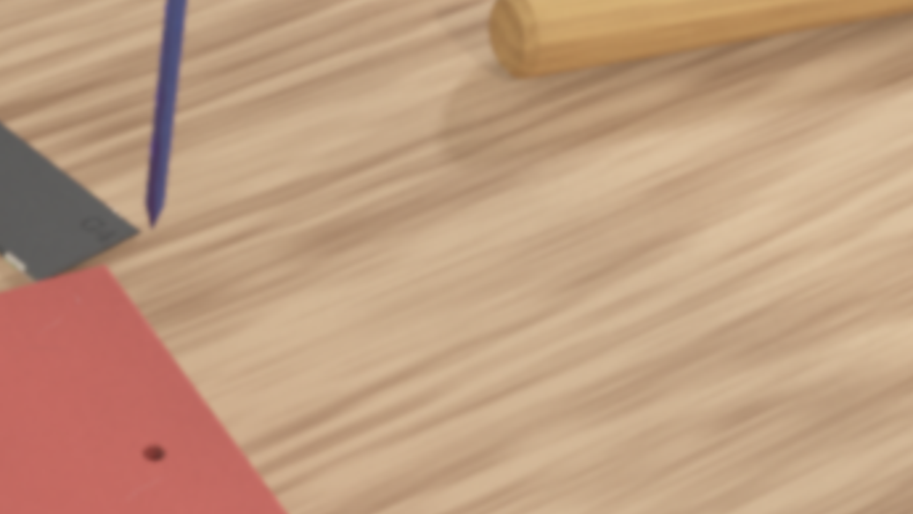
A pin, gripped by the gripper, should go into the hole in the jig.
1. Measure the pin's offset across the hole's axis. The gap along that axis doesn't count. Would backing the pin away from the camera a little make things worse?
No
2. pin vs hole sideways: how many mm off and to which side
3 mm, left
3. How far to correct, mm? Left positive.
-3 mm
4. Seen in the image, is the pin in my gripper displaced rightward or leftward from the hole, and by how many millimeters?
Leftward, 3 mm
